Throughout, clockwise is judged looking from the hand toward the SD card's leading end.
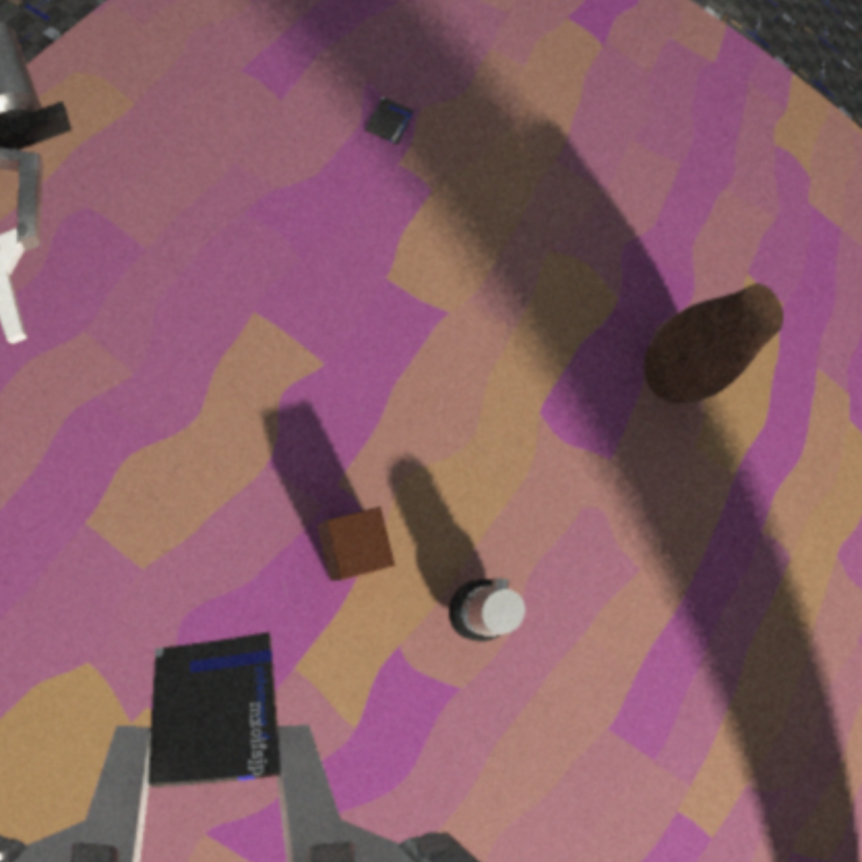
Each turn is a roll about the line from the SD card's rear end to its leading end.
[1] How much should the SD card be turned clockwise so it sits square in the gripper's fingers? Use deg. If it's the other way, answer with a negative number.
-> 15
